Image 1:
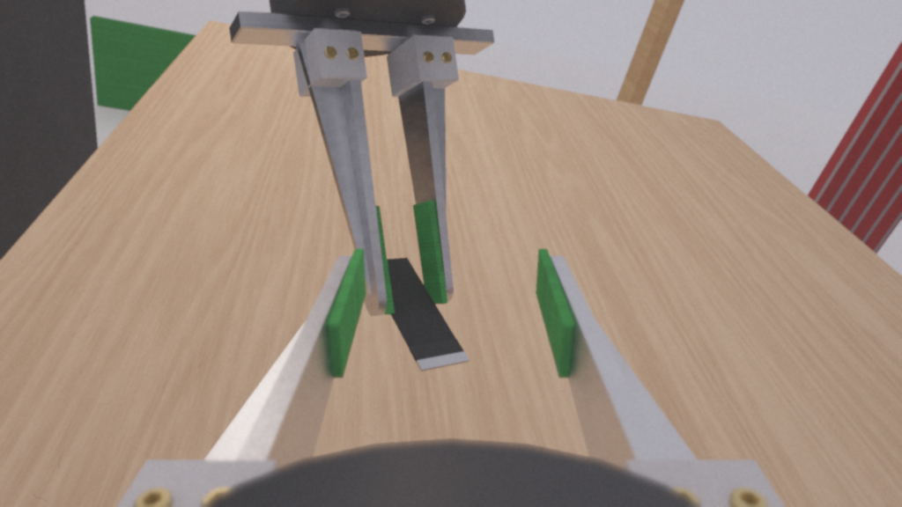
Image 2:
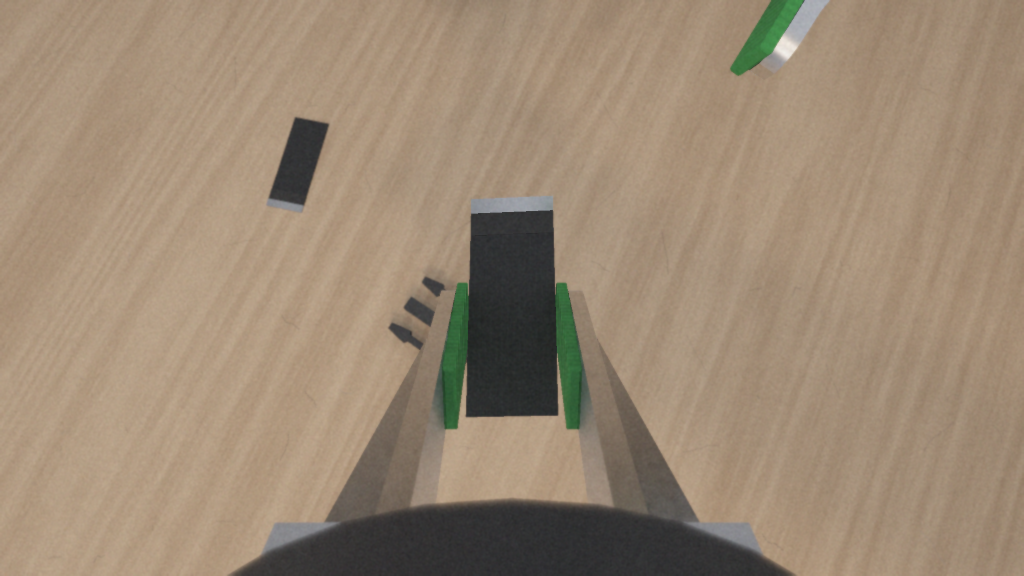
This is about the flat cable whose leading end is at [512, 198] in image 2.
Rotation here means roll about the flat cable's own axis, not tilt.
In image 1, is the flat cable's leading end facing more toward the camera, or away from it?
Toward

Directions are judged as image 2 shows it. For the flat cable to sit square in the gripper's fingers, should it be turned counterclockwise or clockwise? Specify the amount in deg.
Clockwise, 4.9°
